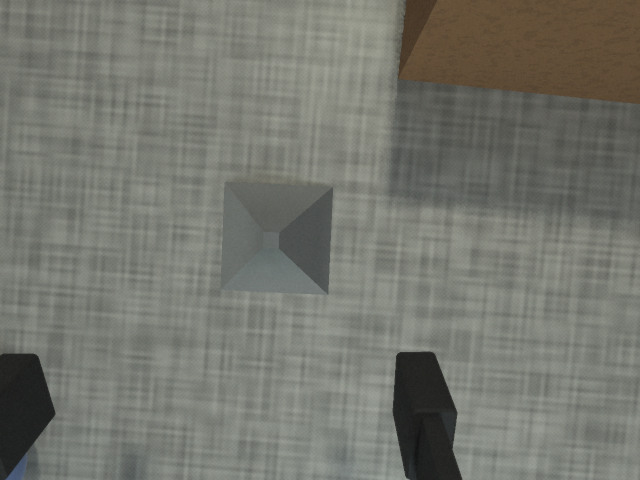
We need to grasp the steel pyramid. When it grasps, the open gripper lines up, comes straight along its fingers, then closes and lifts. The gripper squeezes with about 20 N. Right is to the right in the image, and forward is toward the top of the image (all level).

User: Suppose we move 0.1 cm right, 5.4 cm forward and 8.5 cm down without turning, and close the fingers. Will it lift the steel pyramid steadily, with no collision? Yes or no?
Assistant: No

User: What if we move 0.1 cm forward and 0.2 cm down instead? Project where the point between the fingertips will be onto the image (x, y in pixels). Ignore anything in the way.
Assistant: (221, 374)

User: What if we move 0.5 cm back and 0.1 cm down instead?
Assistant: (221, 406)
